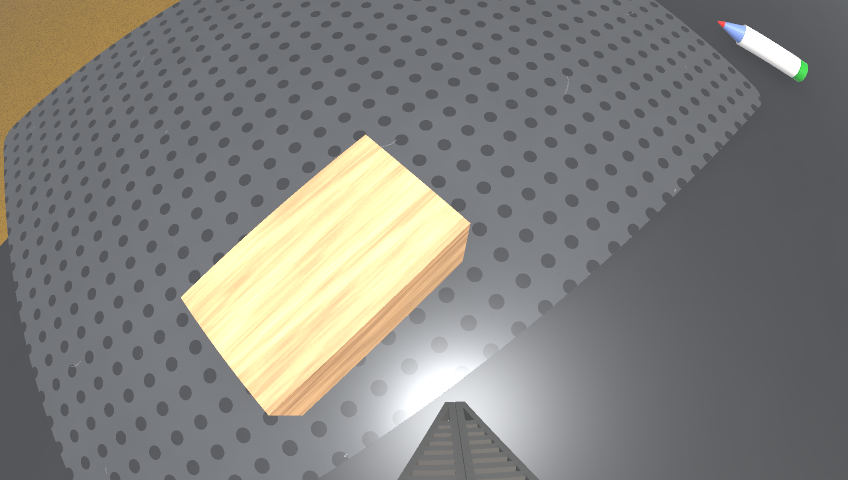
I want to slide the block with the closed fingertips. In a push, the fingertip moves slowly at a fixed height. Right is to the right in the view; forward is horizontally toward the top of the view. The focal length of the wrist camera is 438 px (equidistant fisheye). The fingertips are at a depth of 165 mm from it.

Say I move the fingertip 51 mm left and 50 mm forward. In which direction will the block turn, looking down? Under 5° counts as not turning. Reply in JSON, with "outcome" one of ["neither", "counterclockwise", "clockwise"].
{"outcome": "neither"}

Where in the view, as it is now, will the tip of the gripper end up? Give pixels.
(334, 285)

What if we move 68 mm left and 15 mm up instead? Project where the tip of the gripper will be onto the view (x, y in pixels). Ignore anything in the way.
(275, 400)

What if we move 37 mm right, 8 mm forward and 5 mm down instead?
(541, 383)

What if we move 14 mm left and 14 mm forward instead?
(419, 372)
